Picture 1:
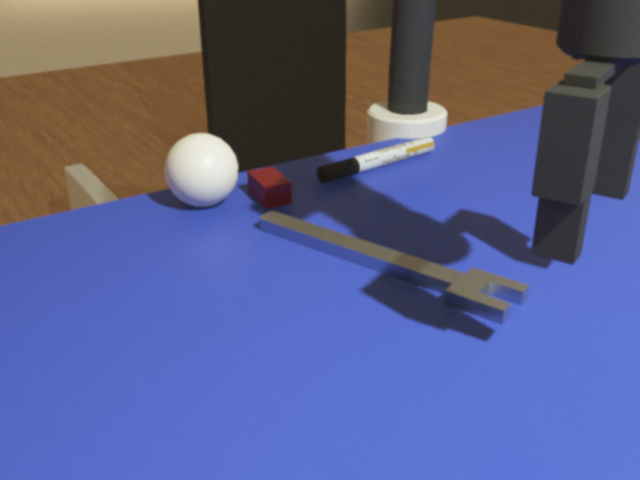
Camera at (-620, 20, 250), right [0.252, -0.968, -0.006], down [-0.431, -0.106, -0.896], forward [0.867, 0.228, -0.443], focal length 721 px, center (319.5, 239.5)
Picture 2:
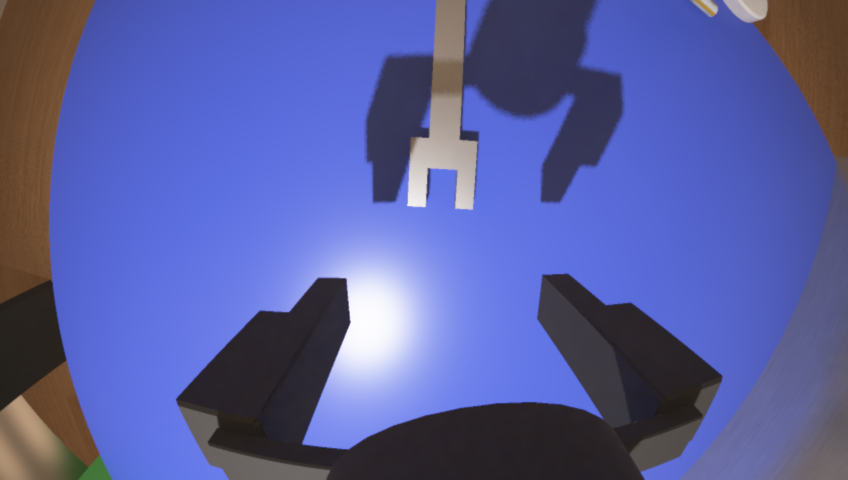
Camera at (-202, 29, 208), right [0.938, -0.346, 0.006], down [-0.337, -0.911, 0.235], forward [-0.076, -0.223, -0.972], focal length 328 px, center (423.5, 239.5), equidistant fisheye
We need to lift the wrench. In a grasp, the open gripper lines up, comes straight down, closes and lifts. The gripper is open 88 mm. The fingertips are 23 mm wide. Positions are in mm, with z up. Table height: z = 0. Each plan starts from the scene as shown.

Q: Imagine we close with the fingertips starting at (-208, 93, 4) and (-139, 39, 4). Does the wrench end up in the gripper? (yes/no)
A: yes

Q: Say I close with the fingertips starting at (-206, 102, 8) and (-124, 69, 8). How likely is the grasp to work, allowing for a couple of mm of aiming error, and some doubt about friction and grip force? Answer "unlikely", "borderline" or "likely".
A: likely
